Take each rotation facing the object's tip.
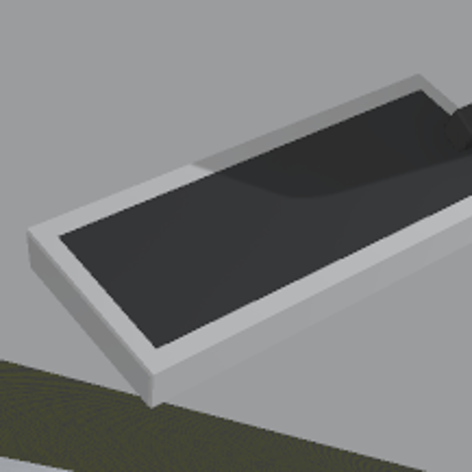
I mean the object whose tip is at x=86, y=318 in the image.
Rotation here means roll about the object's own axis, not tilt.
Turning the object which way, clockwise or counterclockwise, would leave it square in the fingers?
clockwise
